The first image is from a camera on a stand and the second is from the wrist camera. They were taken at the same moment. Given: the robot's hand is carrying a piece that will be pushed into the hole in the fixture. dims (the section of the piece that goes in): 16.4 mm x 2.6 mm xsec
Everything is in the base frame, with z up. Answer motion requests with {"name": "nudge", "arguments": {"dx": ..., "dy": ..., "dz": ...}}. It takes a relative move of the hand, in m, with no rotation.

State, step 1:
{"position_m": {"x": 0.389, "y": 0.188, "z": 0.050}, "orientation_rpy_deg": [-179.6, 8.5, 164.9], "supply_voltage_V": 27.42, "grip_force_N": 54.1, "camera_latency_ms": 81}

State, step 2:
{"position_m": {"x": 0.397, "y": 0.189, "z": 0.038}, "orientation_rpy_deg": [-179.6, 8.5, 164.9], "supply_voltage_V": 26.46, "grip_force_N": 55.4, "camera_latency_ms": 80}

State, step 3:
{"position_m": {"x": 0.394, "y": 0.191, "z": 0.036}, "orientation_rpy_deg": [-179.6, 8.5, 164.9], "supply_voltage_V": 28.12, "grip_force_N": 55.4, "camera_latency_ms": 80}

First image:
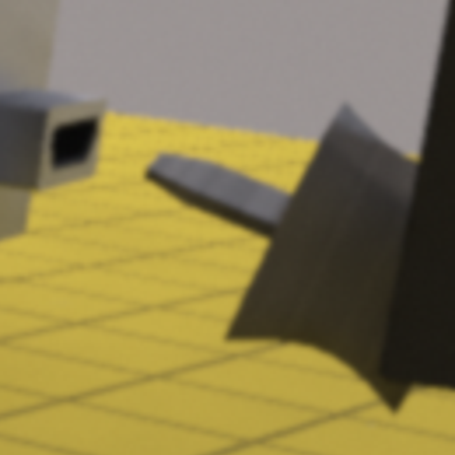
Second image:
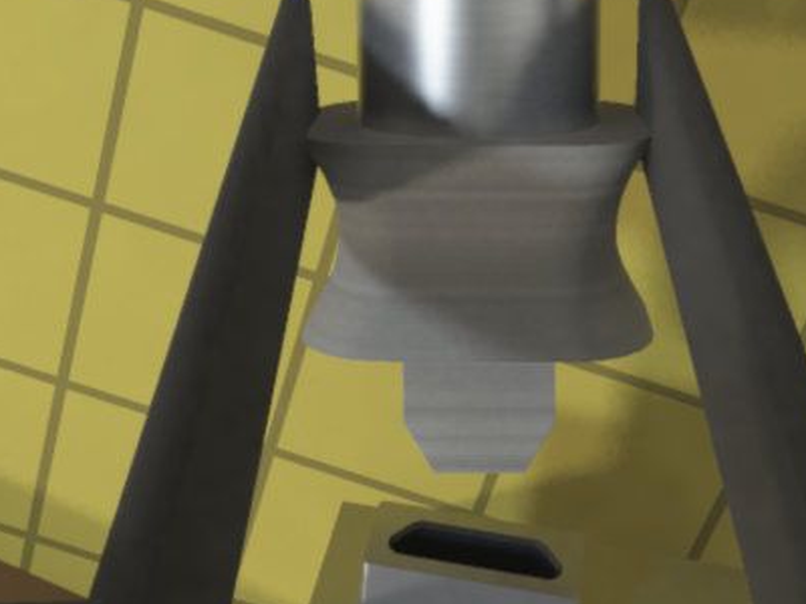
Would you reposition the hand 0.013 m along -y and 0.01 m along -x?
{"name": "nudge", "arguments": {"dx": -0.010, "dy": -0.013, "dz": 0.000}}
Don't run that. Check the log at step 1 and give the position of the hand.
{"x": 0.389, "y": 0.188, "z": 0.050}
